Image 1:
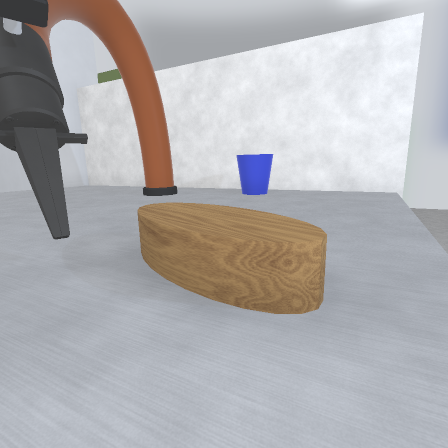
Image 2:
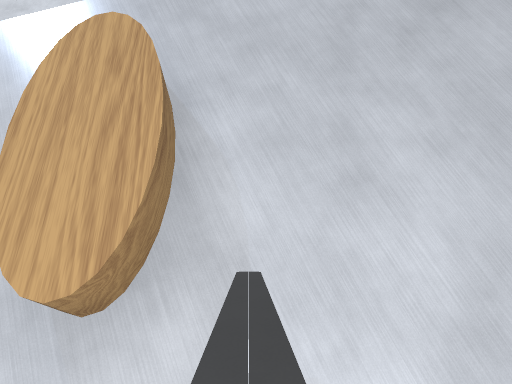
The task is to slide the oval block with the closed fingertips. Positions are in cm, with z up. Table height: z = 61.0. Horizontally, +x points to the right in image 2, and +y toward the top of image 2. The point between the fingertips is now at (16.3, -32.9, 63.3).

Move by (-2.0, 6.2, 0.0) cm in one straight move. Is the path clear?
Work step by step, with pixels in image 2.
Path of the gripper's tip: (248, 275) to (214, 166)
Height above the table: 2.3 cm to 2.3 cm
Nothing is in the way.
Answer: Yes
